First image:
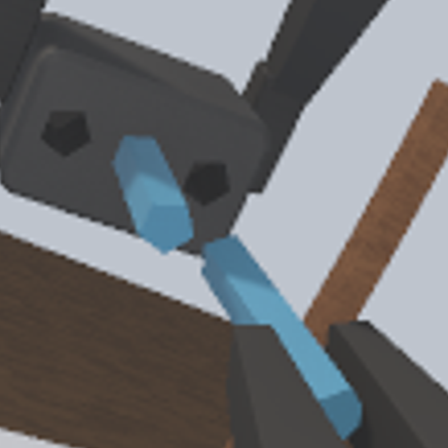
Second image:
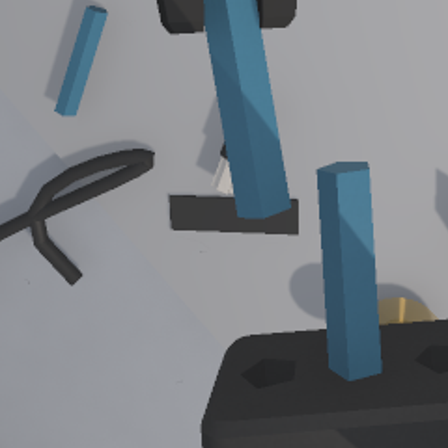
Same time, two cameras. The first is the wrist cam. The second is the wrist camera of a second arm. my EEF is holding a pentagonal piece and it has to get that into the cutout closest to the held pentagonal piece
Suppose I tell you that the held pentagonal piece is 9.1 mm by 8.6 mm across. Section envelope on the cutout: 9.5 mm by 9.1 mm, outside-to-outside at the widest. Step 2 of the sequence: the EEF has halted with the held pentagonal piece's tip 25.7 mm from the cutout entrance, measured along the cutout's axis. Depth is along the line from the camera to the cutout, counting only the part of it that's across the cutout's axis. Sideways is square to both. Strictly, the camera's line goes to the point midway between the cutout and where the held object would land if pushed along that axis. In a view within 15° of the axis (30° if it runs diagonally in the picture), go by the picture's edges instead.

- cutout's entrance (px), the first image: (207, 182)
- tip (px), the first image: (224, 258)
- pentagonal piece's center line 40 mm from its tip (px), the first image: (310, 380)
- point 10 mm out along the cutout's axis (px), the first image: (217, 202)
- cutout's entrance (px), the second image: (270, 372)
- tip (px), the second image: (265, 210)
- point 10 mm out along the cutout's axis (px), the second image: (266, 312)
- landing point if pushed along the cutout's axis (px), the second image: (274, 358)
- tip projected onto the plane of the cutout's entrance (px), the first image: (196, 202)

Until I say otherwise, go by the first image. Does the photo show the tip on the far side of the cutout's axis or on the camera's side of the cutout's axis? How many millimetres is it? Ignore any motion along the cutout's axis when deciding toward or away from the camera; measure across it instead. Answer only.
far side, 2.6 mm

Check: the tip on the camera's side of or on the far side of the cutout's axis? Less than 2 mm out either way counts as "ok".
far side

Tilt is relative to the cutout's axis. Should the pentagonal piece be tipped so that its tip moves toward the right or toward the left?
Its tip should move toward the right.

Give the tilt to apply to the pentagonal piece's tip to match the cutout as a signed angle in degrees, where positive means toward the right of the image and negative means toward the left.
+5°

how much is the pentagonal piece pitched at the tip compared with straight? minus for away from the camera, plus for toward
+4°

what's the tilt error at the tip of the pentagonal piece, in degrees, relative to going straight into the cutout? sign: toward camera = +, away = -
+4°

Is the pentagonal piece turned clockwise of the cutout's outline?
No.

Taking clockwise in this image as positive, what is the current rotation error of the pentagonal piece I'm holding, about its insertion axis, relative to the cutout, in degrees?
-20°
